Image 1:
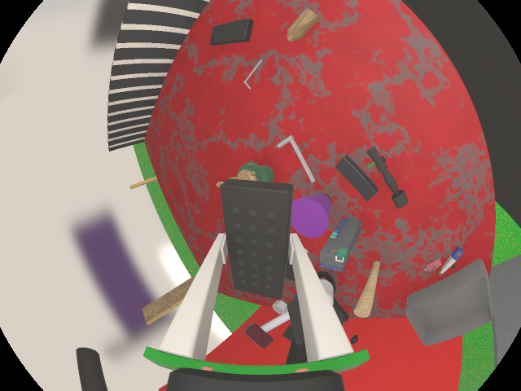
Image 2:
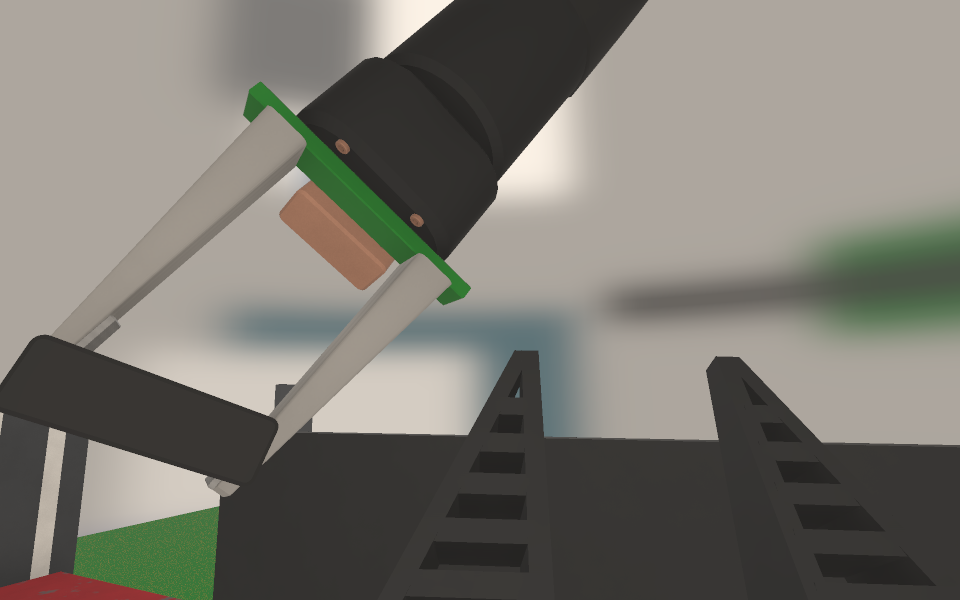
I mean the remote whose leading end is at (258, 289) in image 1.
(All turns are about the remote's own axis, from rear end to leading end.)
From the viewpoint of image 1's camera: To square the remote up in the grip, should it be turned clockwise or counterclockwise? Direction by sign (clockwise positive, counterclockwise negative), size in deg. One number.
-17
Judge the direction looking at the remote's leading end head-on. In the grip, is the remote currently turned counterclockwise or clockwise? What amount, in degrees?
counterclockwise, 17°
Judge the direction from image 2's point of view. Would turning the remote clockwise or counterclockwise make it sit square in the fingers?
clockwise
